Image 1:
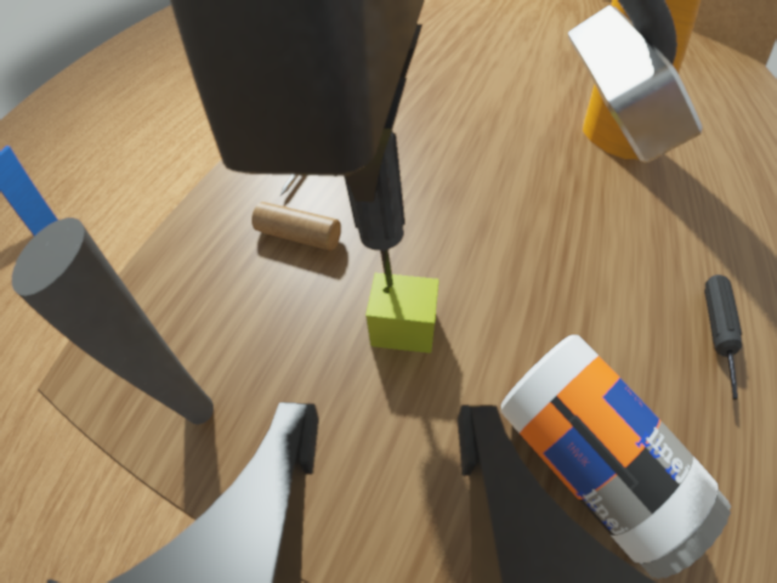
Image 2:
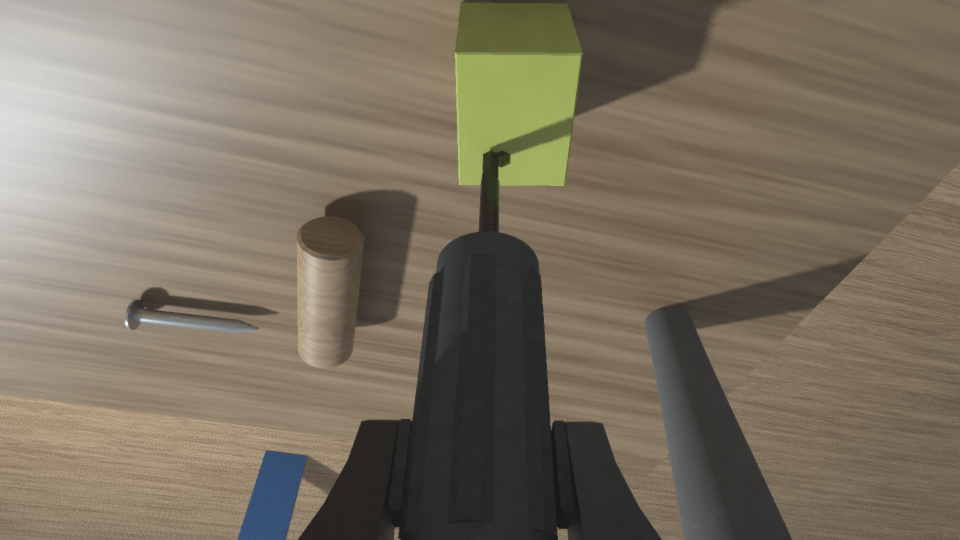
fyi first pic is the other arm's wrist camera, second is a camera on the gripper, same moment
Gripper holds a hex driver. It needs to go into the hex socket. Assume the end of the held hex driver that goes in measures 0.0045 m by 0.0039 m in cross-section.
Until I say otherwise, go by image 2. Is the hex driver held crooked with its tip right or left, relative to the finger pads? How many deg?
right, 1°

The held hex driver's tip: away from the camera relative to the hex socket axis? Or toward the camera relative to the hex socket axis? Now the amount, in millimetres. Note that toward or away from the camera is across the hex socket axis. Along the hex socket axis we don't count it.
toward, 1 mm

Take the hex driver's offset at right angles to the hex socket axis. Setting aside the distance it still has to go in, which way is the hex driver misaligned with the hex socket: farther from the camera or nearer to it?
Nearer

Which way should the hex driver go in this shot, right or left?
It should go right.

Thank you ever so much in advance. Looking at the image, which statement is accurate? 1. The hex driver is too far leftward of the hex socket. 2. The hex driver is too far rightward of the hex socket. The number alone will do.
1

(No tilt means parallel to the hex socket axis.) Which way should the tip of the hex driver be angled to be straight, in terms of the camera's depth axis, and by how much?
Away from the camera, 4°

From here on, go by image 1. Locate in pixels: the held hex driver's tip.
(389, 284)

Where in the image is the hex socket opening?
(386, 290)

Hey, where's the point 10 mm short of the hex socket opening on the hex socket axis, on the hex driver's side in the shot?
(385, 278)

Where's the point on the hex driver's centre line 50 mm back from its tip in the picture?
(378, 215)

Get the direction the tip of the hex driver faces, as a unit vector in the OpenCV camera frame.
[0.10, 0.60, 0.79]

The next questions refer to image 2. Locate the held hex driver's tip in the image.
(490, 157)

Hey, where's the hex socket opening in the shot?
(501, 159)

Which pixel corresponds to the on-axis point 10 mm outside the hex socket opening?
(502, 181)

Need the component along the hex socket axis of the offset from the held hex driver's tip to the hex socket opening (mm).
1 mm

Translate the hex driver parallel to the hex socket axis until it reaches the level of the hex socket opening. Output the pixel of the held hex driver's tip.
(490, 154)

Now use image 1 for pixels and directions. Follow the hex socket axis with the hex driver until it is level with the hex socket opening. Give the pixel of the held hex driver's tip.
(389, 286)
